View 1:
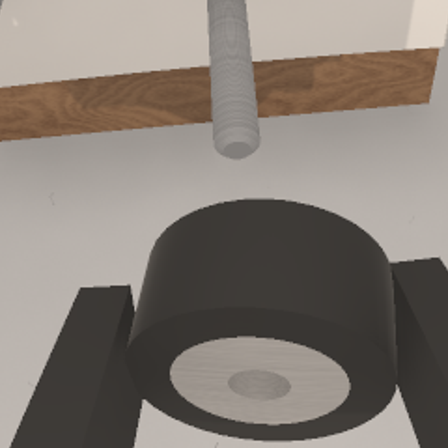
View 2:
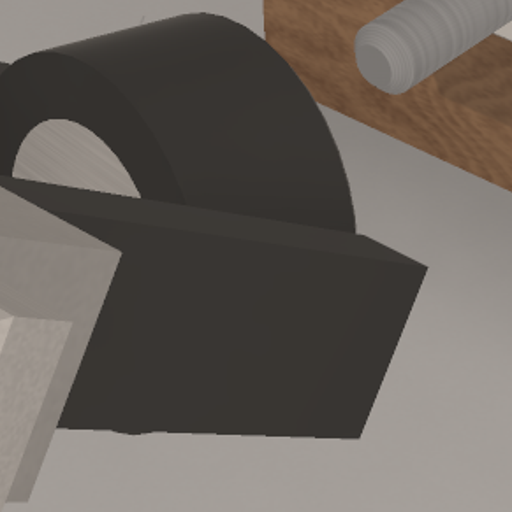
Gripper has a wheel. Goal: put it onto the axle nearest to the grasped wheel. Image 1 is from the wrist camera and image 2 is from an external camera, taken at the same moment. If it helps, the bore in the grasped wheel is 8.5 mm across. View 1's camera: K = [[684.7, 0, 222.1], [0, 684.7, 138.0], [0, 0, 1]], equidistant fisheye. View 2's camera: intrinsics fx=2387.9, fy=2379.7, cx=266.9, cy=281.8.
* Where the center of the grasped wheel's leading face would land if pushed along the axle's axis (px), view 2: [399, 89]
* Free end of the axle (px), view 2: [373, 65]
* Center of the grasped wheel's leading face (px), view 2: [237, 197]
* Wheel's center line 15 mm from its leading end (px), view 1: [261, 365]
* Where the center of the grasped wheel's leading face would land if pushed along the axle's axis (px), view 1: [258, 154]
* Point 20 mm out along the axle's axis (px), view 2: [240, 152]
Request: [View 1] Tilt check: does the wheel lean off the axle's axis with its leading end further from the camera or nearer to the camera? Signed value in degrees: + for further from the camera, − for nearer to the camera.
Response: +10.0
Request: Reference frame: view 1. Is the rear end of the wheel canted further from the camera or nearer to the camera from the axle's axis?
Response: Nearer
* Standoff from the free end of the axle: 24.2 mm
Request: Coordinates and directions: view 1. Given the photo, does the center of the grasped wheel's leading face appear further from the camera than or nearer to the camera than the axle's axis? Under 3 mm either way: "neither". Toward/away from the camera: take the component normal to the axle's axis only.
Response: neither
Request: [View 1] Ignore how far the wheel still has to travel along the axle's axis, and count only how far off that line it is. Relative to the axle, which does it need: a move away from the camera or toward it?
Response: toward
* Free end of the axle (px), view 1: [237, 150]
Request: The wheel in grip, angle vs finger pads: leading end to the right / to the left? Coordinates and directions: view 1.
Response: Right
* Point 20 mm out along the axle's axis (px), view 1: [244, 253]
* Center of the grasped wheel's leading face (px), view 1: [269, 280]
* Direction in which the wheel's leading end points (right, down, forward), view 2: [0.77, -0.27, 0.57]
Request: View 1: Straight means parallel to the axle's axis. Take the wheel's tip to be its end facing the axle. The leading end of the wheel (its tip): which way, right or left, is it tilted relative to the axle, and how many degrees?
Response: Right, 8.6°
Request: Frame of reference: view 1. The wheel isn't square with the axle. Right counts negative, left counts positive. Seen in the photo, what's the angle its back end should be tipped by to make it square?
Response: -8.6°
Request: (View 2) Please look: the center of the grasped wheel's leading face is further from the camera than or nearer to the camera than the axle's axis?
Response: Nearer
